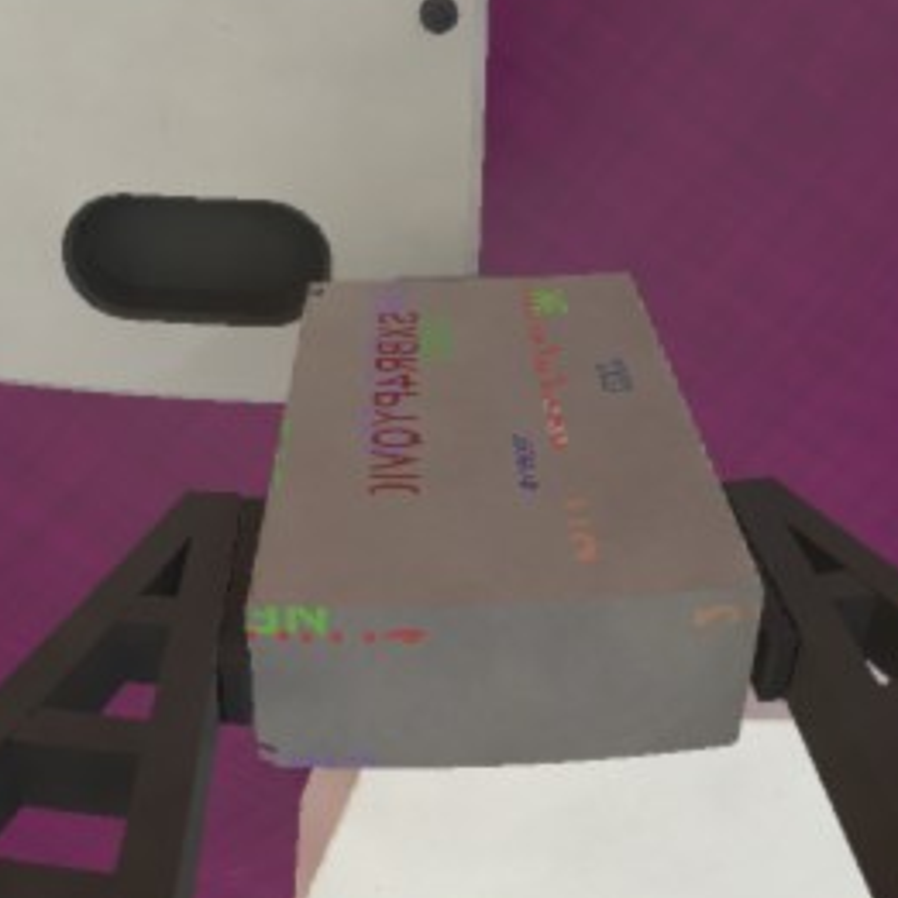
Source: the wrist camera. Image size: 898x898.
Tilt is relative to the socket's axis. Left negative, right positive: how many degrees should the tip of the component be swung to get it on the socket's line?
-2°

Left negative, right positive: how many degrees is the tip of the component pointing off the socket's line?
2°

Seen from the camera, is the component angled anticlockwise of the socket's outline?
Yes

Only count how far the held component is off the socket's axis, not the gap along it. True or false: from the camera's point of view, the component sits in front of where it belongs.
False

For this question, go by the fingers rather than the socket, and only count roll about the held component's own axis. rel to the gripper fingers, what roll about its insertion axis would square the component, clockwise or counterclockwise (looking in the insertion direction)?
clockwise

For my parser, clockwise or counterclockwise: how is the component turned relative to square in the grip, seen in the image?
counterclockwise

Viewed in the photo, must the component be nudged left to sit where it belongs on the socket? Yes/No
Yes

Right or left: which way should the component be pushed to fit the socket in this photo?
It should be pushed to the left.
